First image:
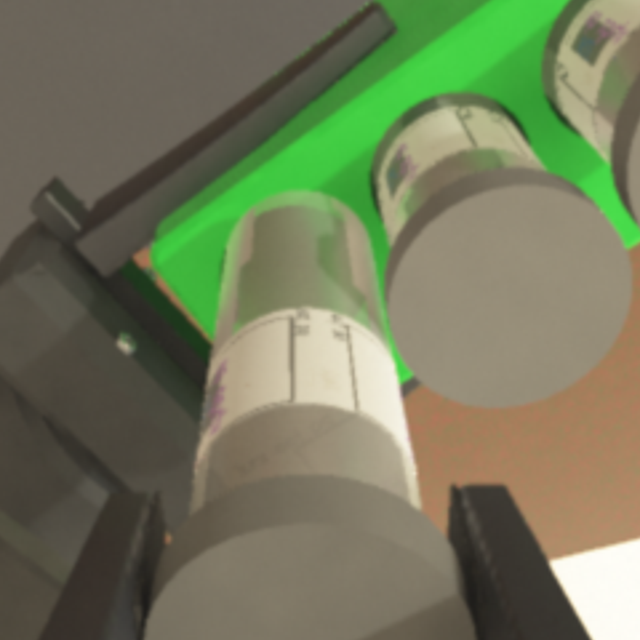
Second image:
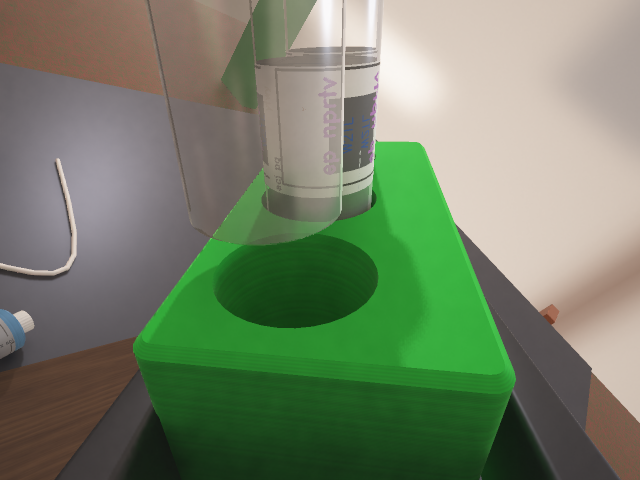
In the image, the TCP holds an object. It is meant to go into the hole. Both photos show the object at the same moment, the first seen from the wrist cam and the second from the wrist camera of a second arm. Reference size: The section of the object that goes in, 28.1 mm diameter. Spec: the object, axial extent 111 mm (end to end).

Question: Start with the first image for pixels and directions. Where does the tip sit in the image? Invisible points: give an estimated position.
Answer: [298, 260]

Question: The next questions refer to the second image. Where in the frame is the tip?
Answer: [267, 211]

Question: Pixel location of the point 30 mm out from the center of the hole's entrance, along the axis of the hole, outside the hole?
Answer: [286, 104]

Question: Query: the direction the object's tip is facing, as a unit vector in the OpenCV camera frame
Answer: [0.02, 0.86, 0.51]

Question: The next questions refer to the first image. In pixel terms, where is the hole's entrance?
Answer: [294, 279]

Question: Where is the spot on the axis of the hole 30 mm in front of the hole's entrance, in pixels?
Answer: [294, 342]

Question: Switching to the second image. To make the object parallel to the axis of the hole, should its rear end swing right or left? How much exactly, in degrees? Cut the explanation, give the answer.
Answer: 0 degrees

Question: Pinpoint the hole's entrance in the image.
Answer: [295, 271]

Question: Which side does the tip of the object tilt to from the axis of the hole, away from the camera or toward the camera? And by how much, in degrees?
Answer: 0 degrees

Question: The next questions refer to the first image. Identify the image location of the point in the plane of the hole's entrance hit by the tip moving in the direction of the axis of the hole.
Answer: [297, 242]

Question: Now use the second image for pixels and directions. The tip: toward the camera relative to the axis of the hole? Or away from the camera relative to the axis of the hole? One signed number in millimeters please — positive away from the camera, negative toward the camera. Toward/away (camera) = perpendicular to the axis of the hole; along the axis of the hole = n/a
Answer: 6.2

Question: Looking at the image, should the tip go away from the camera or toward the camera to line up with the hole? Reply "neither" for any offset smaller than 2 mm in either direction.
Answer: Toward

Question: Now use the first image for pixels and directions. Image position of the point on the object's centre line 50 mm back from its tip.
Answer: [301, 381]

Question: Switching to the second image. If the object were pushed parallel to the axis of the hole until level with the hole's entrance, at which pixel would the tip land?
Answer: [270, 256]
